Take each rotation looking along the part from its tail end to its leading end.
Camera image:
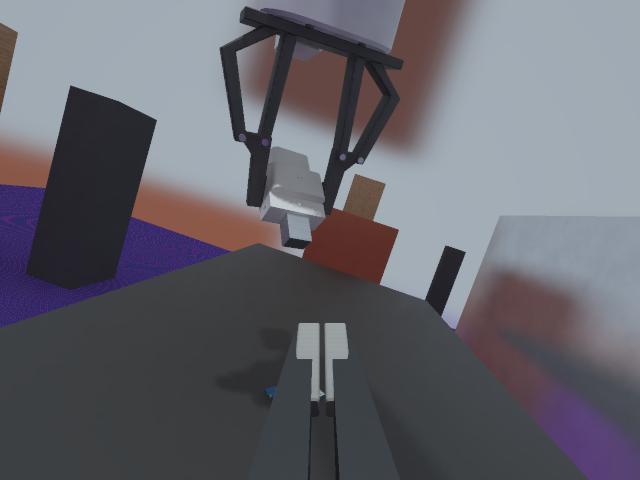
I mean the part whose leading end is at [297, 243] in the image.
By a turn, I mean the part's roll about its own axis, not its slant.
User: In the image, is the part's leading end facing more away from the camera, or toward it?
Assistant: toward
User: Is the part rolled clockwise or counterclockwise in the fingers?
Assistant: counterclockwise
